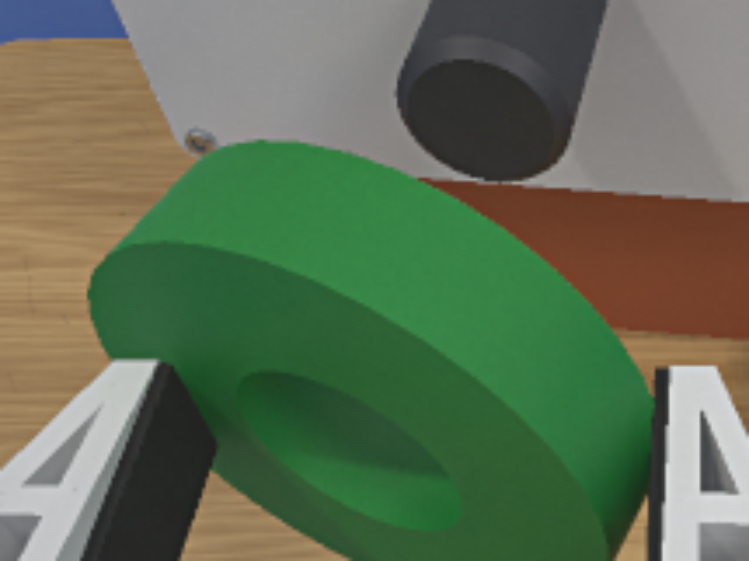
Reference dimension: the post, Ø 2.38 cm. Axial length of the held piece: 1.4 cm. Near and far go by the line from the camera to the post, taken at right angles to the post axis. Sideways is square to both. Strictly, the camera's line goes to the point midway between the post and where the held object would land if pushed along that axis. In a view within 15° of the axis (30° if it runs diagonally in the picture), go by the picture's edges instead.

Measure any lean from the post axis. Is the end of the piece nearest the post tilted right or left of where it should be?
right
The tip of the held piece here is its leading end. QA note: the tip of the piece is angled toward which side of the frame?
Right
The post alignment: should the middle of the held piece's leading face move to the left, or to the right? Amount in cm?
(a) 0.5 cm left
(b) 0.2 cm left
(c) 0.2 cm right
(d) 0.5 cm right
b
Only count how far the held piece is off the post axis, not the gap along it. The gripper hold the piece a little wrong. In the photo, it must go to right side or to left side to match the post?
Left side
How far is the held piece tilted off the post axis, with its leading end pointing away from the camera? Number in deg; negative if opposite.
-8
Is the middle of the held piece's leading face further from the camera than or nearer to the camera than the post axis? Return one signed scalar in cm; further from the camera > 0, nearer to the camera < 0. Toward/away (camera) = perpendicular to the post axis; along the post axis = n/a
-0.1
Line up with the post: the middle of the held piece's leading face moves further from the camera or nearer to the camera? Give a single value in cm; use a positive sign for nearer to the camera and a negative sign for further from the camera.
-0.1
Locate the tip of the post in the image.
[480, 123]
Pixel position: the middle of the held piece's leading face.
[418, 357]
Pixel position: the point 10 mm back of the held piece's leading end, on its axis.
[370, 425]
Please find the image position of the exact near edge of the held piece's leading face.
[463, 200]
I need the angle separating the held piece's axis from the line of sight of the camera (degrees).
62 degrees
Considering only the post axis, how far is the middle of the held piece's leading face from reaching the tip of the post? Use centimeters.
4.1 cm
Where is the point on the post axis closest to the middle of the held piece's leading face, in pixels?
[398, 356]
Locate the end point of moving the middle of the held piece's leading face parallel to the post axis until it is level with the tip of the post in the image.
[497, 123]
